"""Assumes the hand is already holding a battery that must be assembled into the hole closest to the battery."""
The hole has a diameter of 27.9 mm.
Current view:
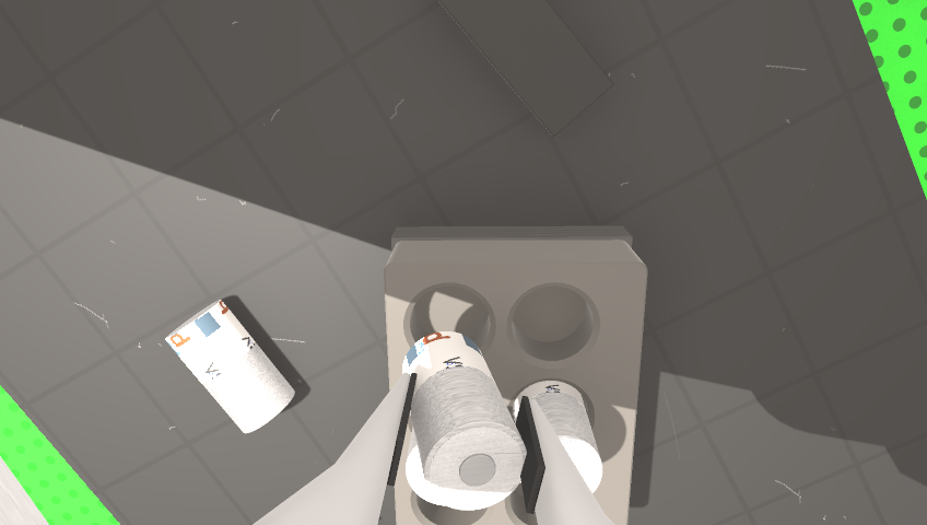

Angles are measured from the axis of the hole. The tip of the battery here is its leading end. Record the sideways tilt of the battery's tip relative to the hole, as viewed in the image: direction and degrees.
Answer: Left, 13°
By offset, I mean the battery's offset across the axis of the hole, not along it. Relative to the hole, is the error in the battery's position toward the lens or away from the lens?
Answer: Away from the lens
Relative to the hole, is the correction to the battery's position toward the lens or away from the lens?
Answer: Toward the lens
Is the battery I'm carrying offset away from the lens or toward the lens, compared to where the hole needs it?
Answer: It's offset away from the lens.
